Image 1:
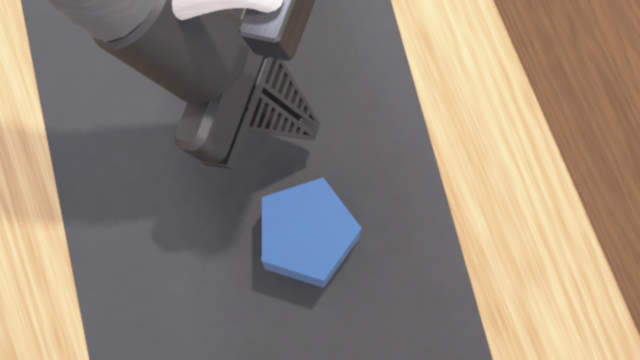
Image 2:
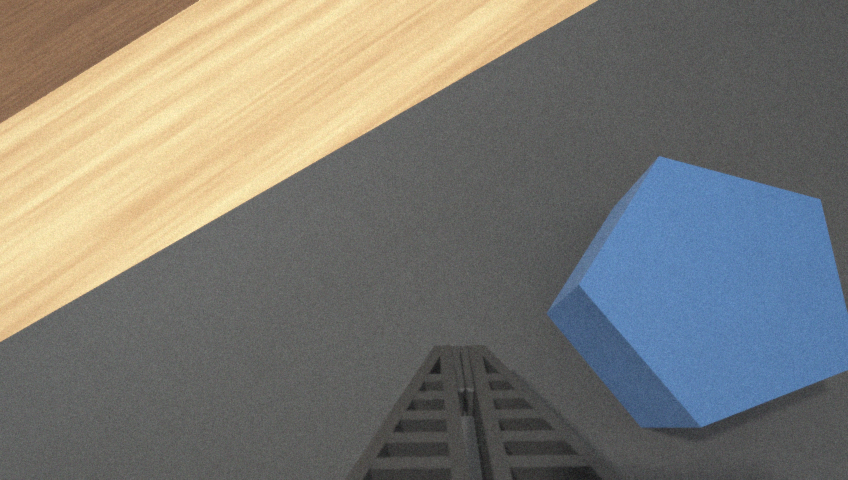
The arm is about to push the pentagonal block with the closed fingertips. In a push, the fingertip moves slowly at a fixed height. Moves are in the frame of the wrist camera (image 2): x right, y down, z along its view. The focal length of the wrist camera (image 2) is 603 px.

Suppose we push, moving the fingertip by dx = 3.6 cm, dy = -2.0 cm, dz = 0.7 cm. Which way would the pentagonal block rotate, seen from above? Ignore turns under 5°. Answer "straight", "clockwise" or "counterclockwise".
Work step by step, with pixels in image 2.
The push goes from [459, 357] to [605, 271].
In image 2, it goes mostly right.
The center of mass is at [689, 297]. Projected to the push's height, it's at [710, 287].
The push's line passes above the center of mass.
Pushing right, above the center of mass, turns it clockwise.
Answer: clockwise

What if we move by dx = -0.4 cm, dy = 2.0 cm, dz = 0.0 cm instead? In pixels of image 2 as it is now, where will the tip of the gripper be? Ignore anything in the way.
[441, 442]

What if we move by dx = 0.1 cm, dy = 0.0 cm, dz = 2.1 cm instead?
[457, 342]

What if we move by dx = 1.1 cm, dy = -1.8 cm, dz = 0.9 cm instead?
[499, 278]
